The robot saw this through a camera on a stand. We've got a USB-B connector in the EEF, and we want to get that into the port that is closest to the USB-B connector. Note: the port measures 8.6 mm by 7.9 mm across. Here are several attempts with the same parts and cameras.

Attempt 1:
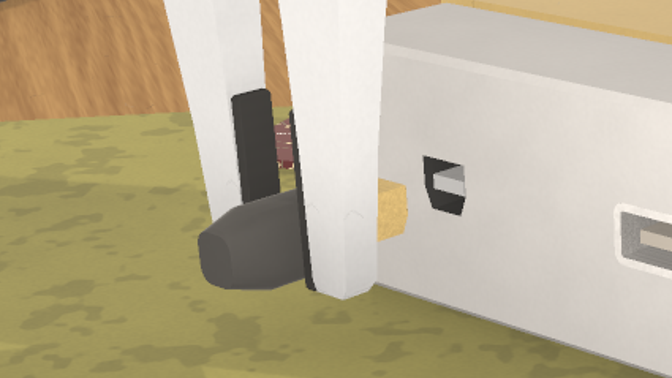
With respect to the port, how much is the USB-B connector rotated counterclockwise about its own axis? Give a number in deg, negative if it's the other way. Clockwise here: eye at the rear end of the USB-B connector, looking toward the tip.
0
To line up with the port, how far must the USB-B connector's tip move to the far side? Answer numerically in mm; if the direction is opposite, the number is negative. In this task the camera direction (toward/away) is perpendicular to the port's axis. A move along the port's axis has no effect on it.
0
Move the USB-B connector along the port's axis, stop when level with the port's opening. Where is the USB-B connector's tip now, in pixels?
(444, 186)

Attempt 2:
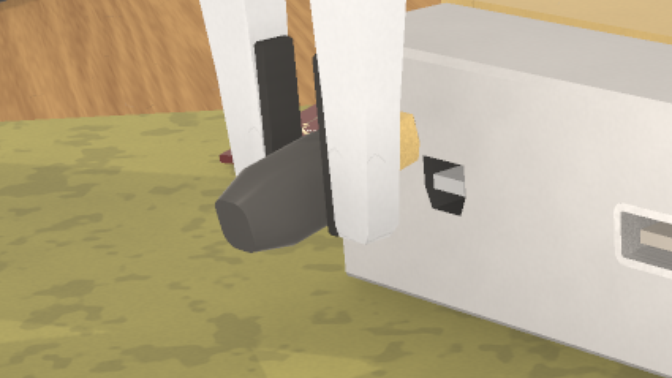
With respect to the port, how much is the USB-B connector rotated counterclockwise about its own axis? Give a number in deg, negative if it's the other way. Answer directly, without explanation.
0
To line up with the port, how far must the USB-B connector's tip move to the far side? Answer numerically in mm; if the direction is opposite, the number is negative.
2
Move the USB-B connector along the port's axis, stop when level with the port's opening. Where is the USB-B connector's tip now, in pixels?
(435, 122)

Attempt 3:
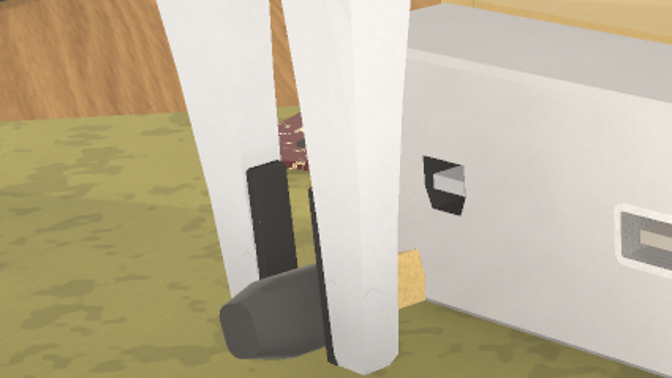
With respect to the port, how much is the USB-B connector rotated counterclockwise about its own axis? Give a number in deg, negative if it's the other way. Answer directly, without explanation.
18
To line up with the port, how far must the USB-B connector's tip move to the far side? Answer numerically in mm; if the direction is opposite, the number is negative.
0
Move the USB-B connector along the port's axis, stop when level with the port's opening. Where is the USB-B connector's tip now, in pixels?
(469, 253)

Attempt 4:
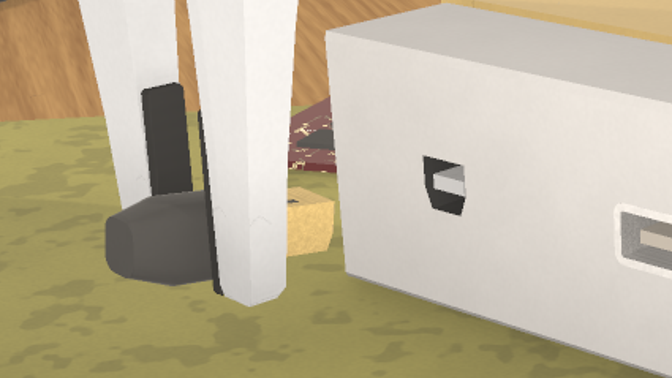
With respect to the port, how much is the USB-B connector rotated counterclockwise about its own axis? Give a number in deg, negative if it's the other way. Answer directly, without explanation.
-3
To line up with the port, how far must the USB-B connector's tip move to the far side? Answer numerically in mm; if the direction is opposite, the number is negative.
-1
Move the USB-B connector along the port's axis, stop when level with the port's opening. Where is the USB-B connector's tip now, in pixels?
(437, 181)

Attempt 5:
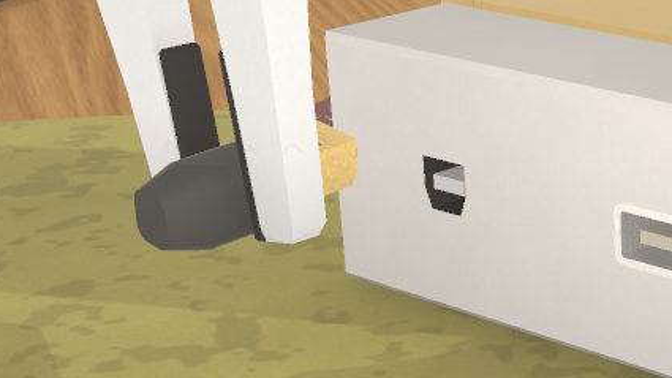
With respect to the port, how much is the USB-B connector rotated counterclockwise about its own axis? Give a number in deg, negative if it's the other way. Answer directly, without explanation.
-8
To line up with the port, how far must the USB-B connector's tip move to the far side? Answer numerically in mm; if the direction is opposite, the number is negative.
3
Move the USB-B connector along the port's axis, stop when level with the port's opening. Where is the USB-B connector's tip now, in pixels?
(440, 124)

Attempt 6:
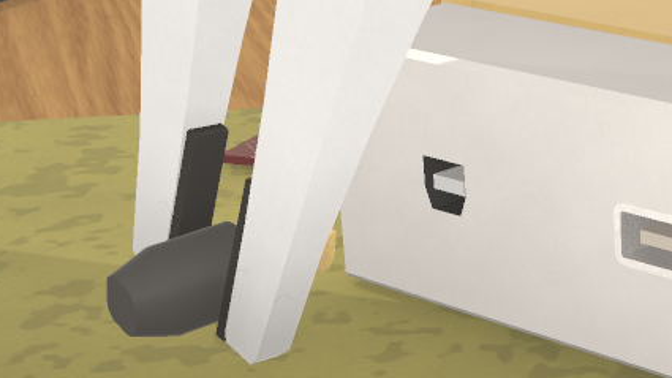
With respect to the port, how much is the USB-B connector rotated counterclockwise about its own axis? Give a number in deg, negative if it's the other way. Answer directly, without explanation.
-20
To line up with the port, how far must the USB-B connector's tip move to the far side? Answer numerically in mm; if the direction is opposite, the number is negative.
-1
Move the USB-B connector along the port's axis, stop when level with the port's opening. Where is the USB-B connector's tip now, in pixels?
(445, 195)

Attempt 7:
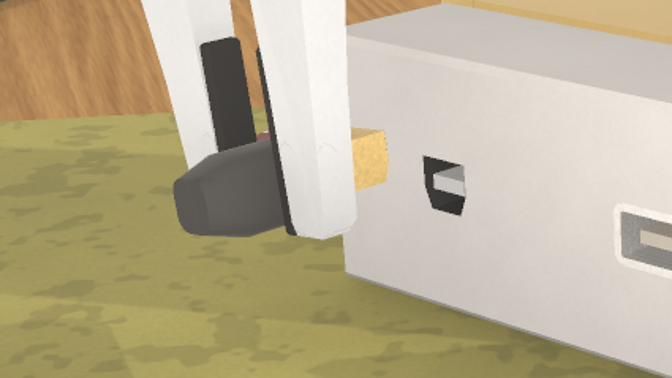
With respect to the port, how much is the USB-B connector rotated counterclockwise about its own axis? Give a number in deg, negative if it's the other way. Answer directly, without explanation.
6
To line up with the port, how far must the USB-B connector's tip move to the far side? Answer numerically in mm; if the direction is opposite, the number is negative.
2
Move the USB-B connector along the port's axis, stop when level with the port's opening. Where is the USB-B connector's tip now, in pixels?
(437, 134)

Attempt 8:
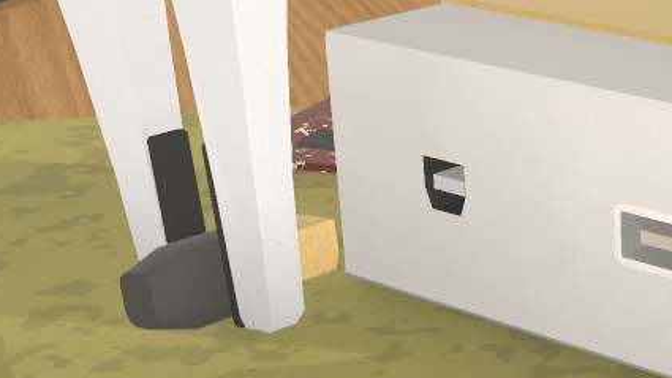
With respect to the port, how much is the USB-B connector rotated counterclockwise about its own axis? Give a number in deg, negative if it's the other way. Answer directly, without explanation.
6
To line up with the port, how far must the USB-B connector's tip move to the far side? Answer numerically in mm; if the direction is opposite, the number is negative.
-4
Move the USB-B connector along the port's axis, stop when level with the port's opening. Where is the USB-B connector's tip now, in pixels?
(430, 205)
